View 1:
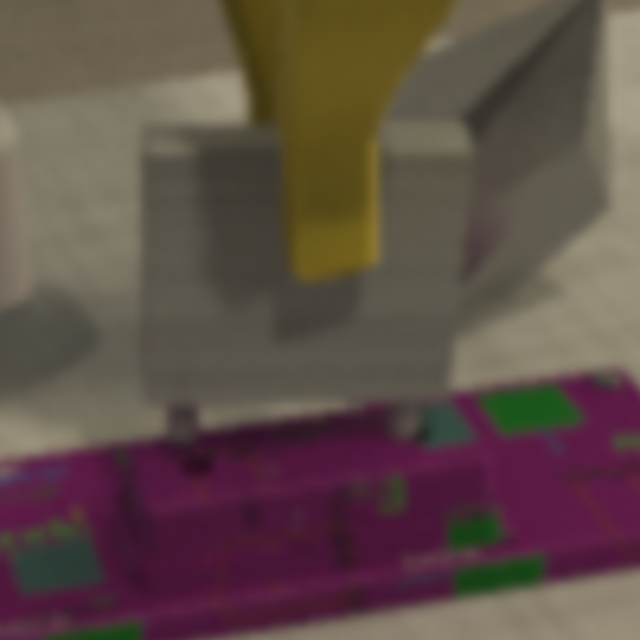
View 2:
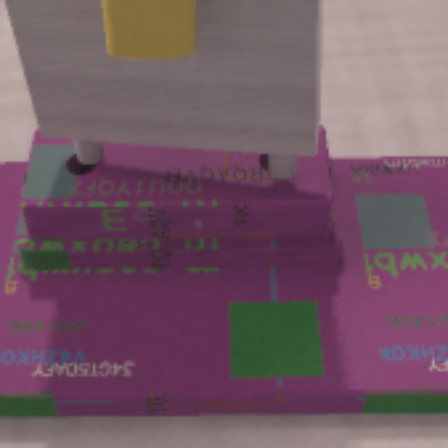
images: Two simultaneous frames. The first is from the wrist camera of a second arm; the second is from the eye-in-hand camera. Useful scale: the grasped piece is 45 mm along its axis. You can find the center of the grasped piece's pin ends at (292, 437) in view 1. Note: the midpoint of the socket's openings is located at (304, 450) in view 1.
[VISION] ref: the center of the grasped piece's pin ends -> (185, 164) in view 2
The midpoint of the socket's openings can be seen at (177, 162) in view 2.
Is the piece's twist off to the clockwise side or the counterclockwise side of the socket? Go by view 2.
clockwise
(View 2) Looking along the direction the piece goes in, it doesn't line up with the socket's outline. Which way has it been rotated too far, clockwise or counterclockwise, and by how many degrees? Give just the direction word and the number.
clockwise 10
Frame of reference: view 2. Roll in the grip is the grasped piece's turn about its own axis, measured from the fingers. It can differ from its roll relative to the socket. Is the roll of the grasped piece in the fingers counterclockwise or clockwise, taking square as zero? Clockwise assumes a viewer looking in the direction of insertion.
clockwise
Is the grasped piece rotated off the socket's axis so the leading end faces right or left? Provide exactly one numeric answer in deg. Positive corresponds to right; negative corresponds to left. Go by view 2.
+3
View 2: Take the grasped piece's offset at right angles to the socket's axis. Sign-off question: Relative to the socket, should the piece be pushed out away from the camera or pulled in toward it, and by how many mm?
Out away from the camera, 2 mm
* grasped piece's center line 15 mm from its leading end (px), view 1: (296, 342)
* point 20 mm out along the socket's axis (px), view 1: (303, 322)
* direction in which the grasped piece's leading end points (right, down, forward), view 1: [-0.01, 0.83, 0.56]
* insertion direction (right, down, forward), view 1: [0.04, 0.83, 0.56]
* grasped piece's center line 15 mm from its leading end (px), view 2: (176, 92)
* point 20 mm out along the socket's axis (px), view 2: (171, 66)
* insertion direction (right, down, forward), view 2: [0.02, 0.73, 0.68]
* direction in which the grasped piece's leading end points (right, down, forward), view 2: [0.07, 0.74, 0.66]
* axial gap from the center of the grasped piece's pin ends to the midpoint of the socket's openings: 1 mm
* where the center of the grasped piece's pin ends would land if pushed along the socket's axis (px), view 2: (185, 170)
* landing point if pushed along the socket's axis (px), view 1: (292, 445)
